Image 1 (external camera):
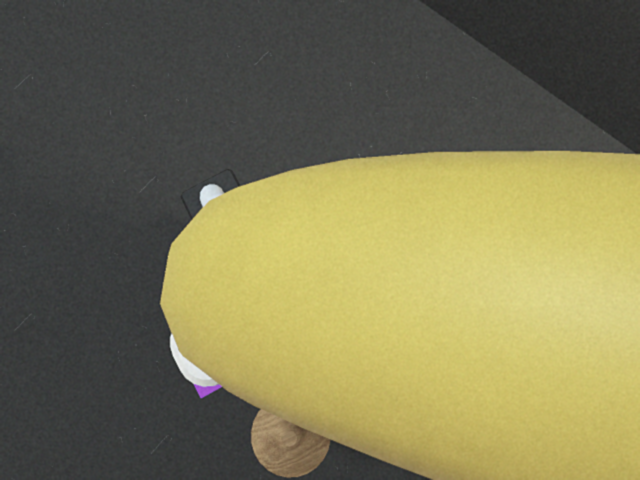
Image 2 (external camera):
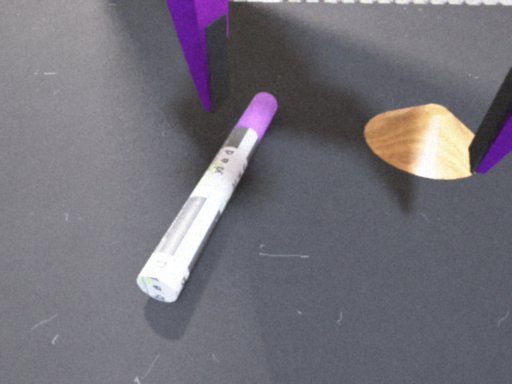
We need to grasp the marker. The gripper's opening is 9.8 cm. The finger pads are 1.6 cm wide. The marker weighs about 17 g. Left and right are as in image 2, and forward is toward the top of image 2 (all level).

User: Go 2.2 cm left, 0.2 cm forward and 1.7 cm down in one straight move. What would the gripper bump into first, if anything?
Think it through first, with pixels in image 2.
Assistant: Path of the gripper's tip: (334, 130) to (275, 159)
Height above the table: 4.5 cm to 2.9 cm
Nothing is in the way.
Answer: Nothing
